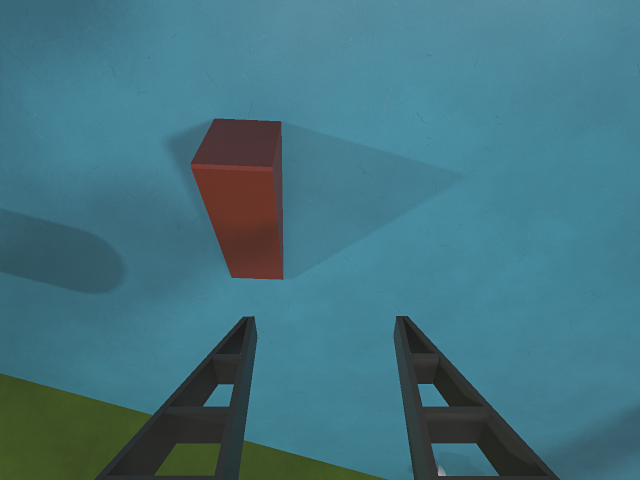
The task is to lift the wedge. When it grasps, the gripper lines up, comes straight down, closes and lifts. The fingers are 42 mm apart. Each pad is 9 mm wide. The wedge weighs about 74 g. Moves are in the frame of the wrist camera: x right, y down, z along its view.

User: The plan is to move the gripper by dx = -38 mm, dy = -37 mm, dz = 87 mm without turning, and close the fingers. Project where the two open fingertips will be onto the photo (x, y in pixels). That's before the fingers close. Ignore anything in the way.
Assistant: [207, 218] and [289, 218]

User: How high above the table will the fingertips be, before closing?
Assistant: 19 mm

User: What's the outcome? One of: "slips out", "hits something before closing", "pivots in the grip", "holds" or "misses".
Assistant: holds

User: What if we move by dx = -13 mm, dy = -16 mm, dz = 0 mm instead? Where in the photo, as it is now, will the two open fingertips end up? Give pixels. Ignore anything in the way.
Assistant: [213, 274] and [351, 274]

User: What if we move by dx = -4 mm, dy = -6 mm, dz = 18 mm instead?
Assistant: [251, 297] and [372, 296]

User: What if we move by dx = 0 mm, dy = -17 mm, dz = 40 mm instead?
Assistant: [271, 264] and [376, 263]

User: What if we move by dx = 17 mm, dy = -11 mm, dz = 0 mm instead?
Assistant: [310, 291] and [449, 290]
